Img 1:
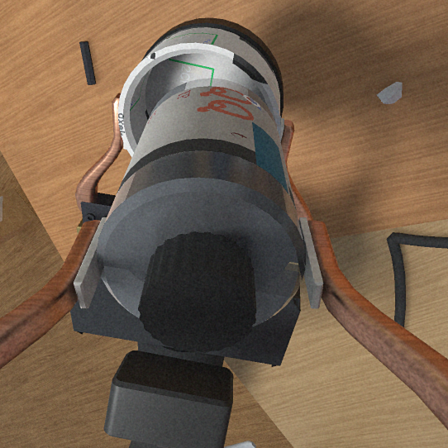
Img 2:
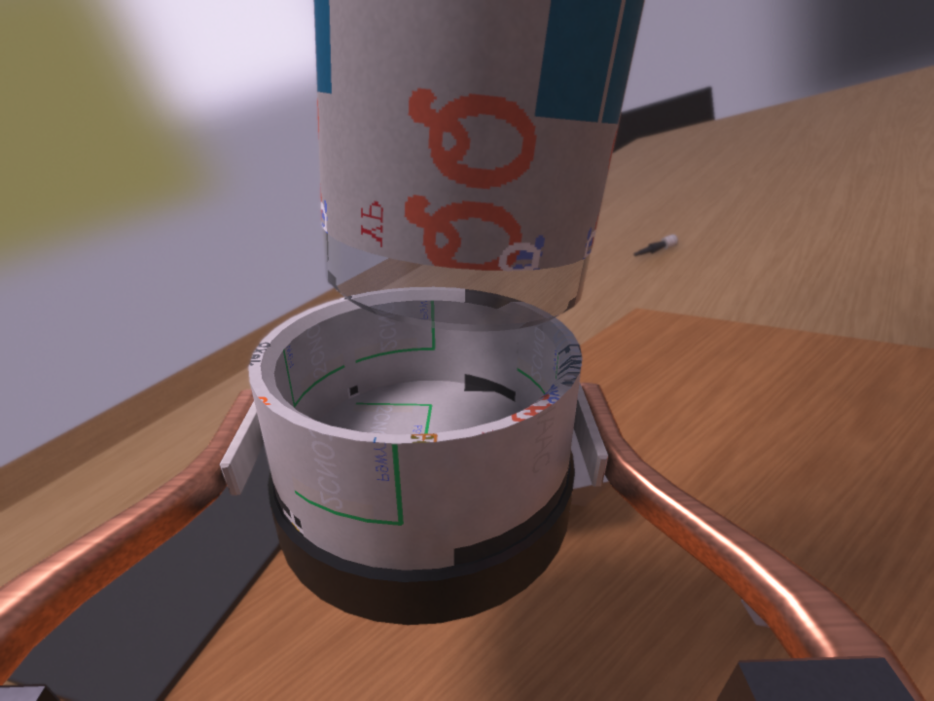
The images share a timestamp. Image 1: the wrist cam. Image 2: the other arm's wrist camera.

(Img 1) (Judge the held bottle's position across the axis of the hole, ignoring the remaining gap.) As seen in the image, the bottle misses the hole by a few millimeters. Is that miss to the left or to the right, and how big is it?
To the right, 6.6 mm

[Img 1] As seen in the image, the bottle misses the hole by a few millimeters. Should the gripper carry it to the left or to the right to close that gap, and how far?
To the left, 6.6 mm

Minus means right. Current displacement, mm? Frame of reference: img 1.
-6.6 mm

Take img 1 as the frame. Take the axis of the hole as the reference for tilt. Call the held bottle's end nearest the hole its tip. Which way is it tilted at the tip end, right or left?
left

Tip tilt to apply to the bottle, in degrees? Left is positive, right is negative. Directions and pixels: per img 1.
-5°

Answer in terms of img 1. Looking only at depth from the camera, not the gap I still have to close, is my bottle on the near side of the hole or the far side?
It's on the near side.

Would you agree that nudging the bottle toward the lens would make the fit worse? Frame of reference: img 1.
Yes
